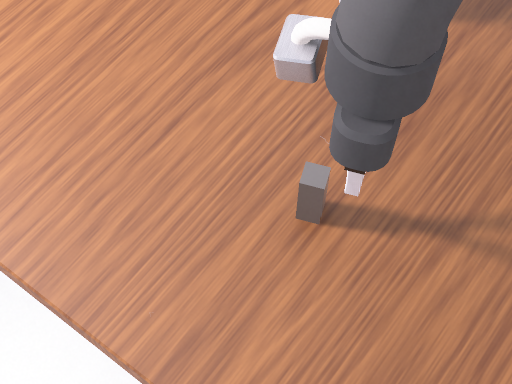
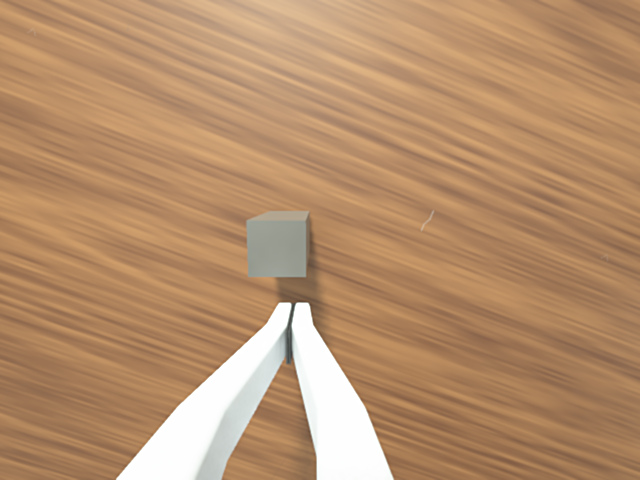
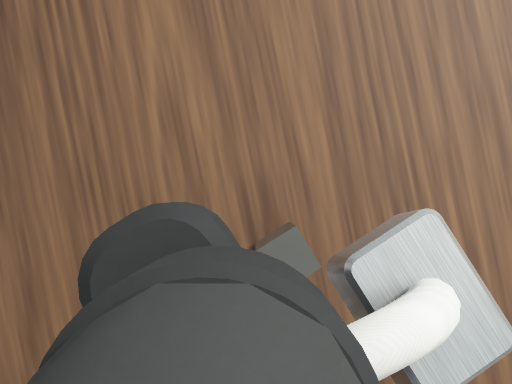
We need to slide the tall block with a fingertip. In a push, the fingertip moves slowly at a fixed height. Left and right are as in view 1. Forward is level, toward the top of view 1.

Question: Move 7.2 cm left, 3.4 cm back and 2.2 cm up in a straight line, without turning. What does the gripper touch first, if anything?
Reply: The tall block
